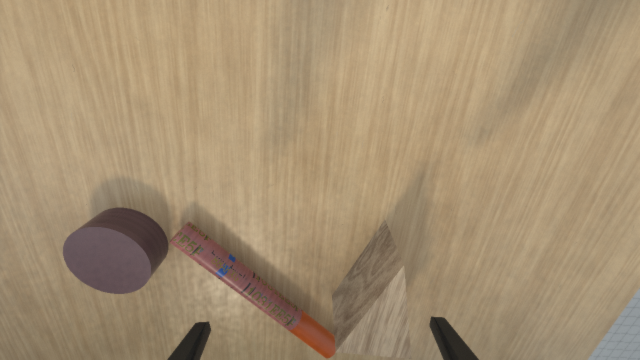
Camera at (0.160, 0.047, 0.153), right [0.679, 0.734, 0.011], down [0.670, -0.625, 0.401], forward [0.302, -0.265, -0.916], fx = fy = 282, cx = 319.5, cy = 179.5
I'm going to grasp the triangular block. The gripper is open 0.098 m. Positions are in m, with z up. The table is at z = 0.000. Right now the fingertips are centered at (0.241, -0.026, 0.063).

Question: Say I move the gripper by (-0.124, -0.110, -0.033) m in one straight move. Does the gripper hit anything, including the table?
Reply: No

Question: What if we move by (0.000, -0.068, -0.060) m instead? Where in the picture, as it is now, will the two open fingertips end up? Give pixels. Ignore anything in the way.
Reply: (178, 298) and (317, 295)

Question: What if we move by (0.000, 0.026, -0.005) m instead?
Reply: (251, 287) and (475, 282)
